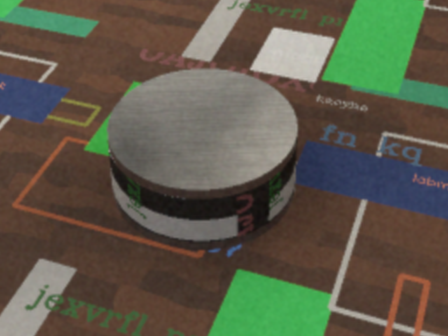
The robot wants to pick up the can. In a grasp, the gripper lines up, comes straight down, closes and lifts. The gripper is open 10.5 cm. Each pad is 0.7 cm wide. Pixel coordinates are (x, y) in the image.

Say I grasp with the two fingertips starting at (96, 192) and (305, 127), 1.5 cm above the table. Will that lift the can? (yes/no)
yes
